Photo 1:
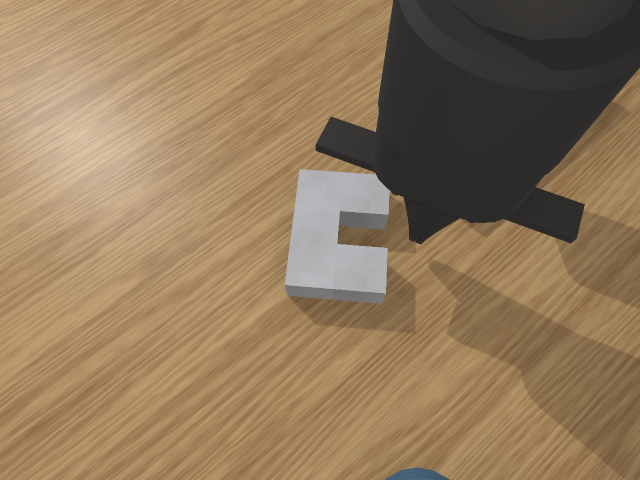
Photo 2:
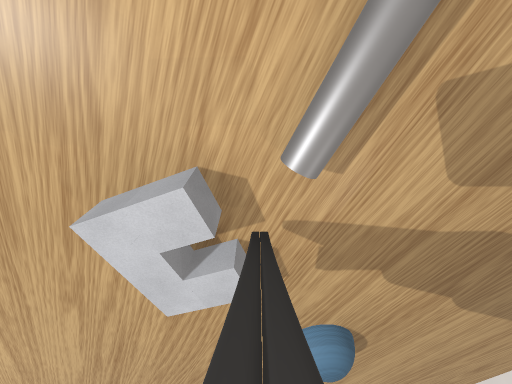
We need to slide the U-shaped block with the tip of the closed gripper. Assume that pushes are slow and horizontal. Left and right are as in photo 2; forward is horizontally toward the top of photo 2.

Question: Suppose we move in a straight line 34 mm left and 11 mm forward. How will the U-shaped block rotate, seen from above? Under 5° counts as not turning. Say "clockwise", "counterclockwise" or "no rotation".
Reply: counterclockwise

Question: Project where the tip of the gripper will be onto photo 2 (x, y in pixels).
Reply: (186, 215)

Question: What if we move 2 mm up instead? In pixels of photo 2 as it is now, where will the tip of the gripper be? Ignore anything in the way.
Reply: (259, 238)

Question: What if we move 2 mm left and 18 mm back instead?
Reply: (255, 259)

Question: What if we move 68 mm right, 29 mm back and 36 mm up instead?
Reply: (431, 352)

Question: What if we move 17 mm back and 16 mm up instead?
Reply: (259, 287)

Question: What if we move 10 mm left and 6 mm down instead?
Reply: (239, 226)
